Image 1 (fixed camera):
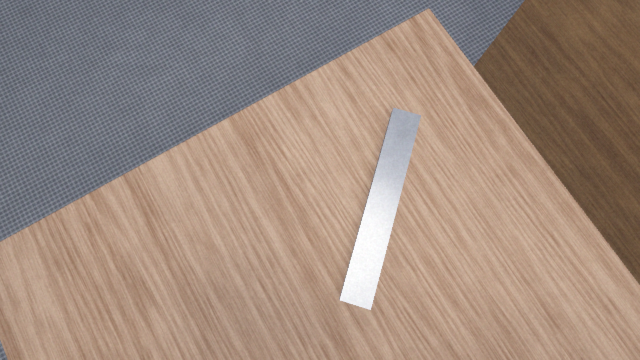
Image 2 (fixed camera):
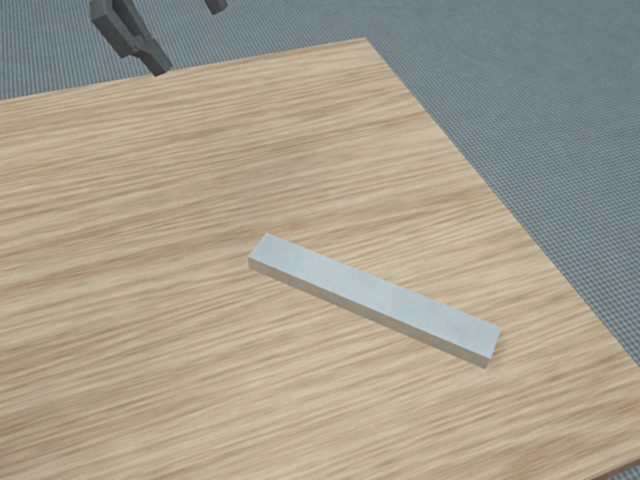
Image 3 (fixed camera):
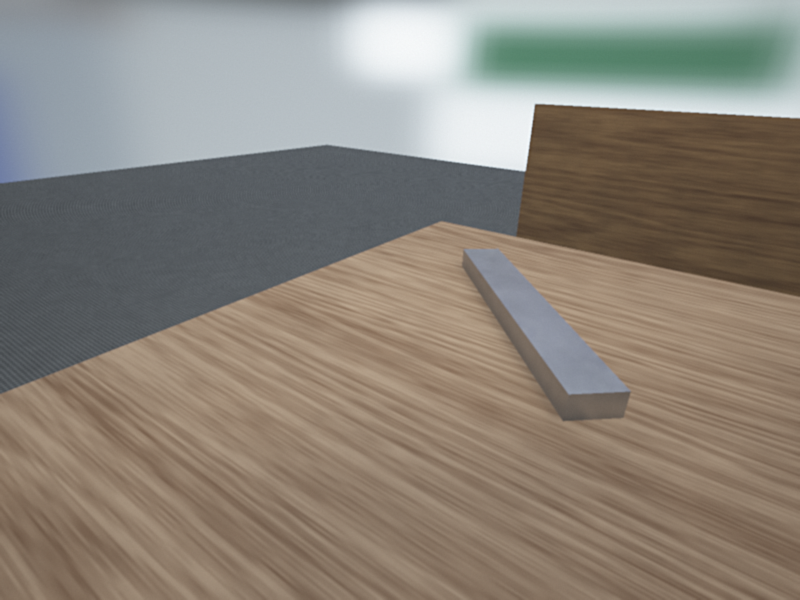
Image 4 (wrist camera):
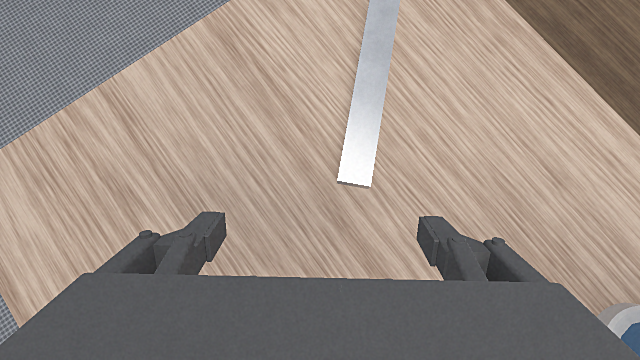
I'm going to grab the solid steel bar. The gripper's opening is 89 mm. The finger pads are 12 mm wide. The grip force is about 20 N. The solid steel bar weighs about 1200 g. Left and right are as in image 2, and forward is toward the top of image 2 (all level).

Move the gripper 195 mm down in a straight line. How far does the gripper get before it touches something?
All the way
